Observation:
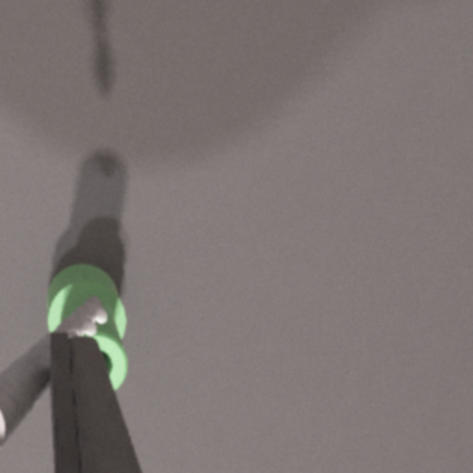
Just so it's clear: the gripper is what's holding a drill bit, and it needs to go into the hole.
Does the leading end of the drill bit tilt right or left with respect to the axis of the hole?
right
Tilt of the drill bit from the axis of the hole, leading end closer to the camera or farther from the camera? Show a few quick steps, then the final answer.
Leading end at x=97, y=309
30 mm back along its center line: x=51, y=355
If it were straight, that would be at x=135, y=448
The difference has a component of 97.8 px closer to the camera
At about 10.5 px/mm, that's 97.8 / 10.5 = 9.3 mm
Its tail end leans asin(9.3 / 30) = 18° that way, so its leading end points farther from the camera
So: farther
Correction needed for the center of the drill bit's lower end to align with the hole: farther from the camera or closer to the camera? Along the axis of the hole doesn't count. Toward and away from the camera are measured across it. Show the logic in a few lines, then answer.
Leading end at x=97, y=309, hole at x=97, y=365
Gap along the axis ≈ 4.7 mm
Pushed straight in, it lands at x=93, y=294
Its miss has a component of 69.3 px closer to the camera
Scale that way ≈ 6.9 px/mm
Offset = 69.3 / 6.9 = 10.0 mm
So: farther
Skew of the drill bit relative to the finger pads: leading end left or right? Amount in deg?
right, 16°
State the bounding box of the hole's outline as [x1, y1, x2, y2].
[81, 349, 112, 381]
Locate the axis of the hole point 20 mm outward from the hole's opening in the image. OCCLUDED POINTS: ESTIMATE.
x=117, y=456
